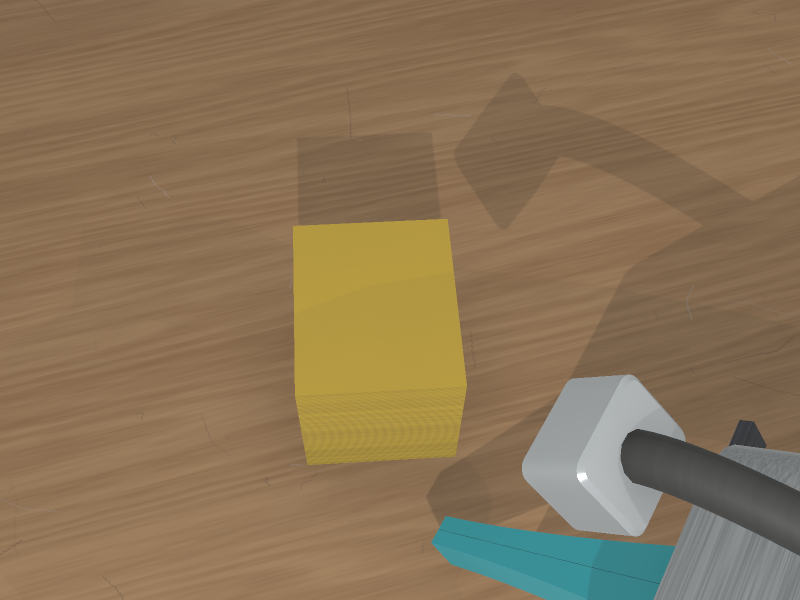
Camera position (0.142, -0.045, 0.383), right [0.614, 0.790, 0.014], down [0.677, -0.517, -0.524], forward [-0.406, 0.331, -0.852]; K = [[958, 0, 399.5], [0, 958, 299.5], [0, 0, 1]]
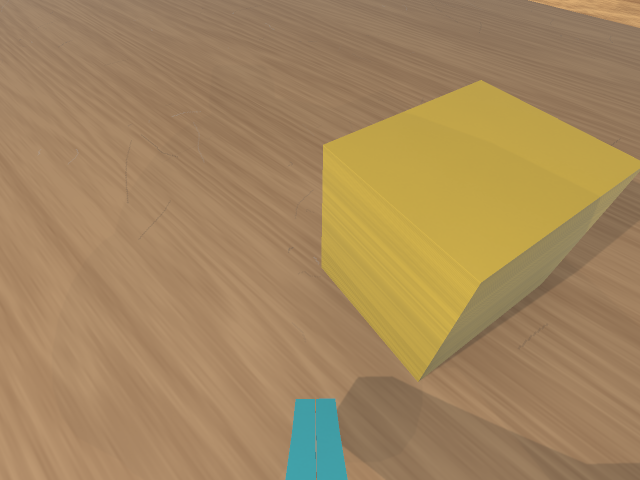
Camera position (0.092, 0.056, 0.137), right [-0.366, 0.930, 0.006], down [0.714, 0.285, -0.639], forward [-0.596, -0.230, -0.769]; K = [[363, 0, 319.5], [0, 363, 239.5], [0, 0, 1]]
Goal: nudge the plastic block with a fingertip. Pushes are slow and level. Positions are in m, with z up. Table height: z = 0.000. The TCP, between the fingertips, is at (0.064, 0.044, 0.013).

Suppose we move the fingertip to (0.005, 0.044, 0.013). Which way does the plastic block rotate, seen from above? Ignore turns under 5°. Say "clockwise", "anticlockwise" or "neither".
clockwise

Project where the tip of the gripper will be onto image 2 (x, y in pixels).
(367, 273)

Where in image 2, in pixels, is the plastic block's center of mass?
(450, 226)

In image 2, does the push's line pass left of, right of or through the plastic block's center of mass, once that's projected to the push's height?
Left of it

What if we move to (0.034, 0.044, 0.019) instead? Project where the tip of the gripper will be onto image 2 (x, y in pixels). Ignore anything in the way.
(347, 327)

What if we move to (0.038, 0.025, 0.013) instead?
(292, 325)
